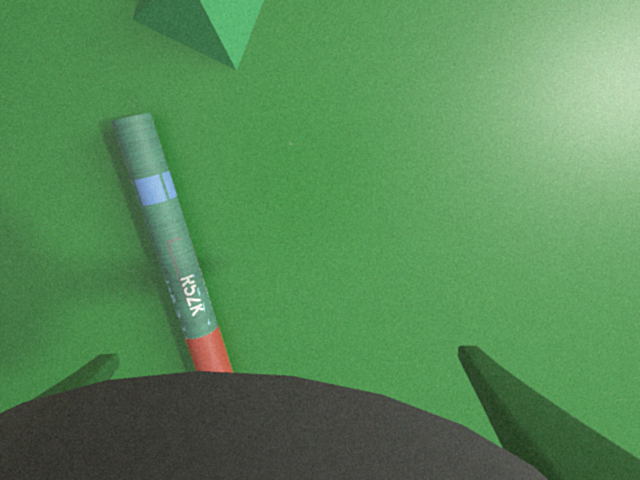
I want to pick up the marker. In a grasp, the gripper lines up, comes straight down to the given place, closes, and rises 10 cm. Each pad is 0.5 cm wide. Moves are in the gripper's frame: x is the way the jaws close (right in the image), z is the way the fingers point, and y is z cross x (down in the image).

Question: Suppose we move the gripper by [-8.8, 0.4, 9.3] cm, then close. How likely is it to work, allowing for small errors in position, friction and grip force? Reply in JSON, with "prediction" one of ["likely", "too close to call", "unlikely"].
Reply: {"prediction": "too close to call"}

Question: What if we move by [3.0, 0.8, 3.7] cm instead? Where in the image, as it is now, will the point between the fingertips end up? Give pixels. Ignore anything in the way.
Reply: [385, 316]

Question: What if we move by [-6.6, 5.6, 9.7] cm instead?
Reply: [173, 354]

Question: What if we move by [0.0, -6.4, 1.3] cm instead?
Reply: [277, 92]

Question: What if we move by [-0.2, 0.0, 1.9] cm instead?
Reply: [286, 321]
